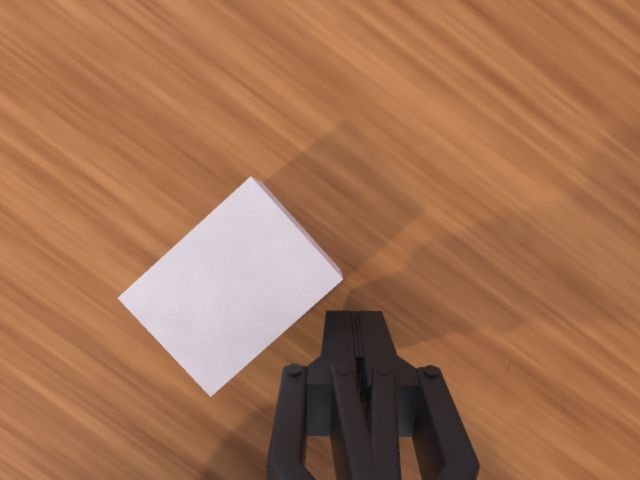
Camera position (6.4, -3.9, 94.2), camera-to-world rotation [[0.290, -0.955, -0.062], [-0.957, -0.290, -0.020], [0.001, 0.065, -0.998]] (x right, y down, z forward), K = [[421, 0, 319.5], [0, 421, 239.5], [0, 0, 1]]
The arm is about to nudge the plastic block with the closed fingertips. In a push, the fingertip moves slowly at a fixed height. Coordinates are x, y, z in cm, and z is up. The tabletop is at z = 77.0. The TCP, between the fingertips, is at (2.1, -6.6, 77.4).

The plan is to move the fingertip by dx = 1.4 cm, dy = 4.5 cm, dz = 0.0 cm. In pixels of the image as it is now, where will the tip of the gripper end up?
(256, 269)

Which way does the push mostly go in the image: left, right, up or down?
left

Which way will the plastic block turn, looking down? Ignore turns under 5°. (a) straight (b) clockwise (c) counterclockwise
c

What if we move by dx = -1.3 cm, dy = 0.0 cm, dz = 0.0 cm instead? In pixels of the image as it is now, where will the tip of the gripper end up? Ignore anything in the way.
(343, 363)

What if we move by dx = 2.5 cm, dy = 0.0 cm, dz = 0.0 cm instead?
(372, 274)

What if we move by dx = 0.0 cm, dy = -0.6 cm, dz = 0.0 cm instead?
(365, 337)
